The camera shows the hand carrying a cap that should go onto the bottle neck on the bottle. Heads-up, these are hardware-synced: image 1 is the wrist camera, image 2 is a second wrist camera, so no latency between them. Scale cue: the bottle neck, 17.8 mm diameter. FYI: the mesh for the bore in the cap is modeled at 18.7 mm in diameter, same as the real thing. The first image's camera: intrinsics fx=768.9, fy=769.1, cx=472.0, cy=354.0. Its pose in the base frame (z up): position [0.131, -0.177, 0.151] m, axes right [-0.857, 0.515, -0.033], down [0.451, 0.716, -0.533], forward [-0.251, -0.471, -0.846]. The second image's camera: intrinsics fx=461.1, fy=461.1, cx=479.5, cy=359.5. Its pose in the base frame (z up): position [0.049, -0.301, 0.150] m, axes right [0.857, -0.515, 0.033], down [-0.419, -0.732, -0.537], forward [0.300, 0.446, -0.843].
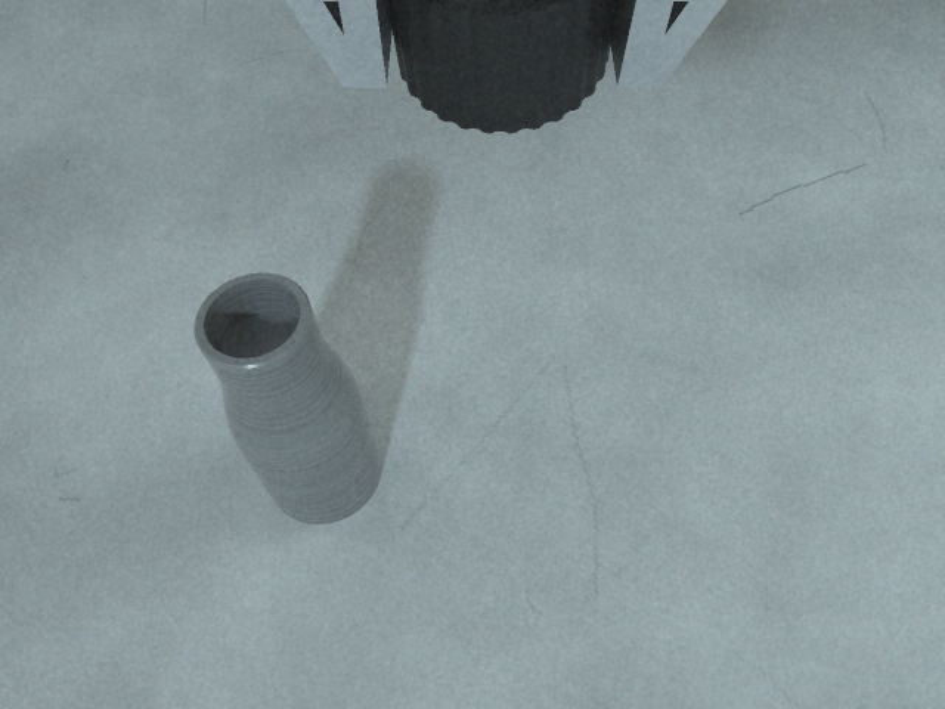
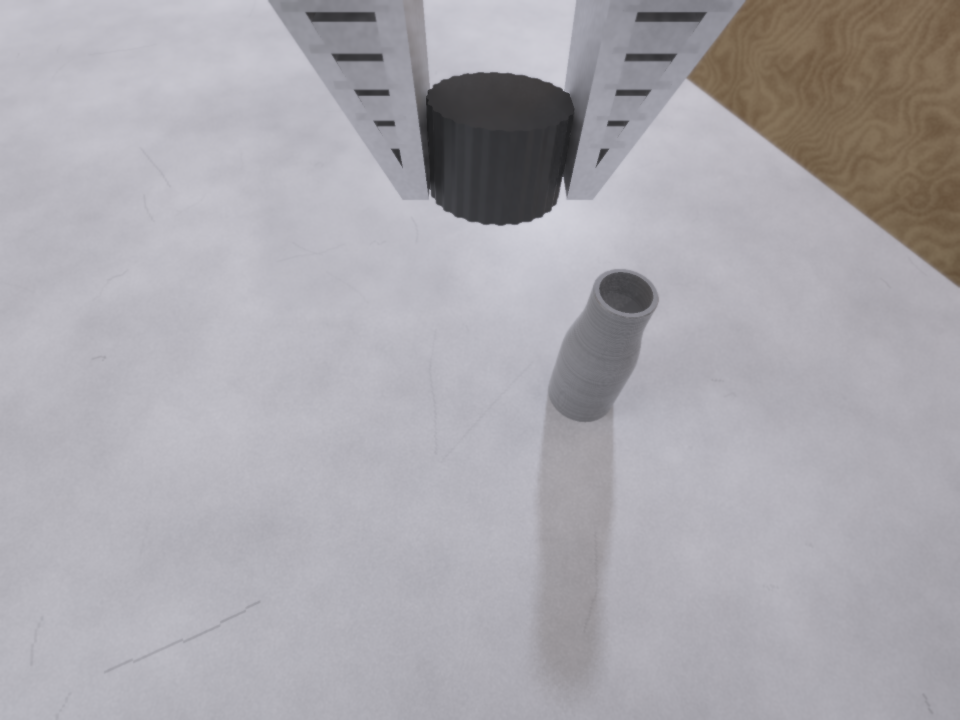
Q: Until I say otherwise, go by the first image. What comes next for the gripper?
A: Swing the cap's rear end 2.7 deg to the right and 7.6 deg away from the viewer, pivoting on its leading end. Shift the cap 39.1 mm to the left. Then slide it straight on.
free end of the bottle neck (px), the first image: (252, 317)
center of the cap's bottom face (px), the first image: (502, 50)
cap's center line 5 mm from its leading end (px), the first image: (502, 14)
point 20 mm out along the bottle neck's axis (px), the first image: (209, 228)
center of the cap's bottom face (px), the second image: (494, 189)
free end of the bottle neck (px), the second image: (626, 292)
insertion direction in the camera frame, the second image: [-0.03, 0.54, 0.84]
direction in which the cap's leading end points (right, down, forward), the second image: [-0.05, 0.65, 0.76]
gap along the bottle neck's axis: 38.5 mm
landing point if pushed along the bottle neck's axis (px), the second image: (485, 316)
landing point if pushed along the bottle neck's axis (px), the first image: (502, 263)
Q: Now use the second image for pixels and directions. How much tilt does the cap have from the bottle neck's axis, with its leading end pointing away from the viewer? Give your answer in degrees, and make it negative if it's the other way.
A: -7.9
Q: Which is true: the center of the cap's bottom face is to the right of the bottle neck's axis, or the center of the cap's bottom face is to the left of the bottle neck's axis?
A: left
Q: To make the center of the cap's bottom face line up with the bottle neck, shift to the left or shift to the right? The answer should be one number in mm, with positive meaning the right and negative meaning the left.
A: 33.7
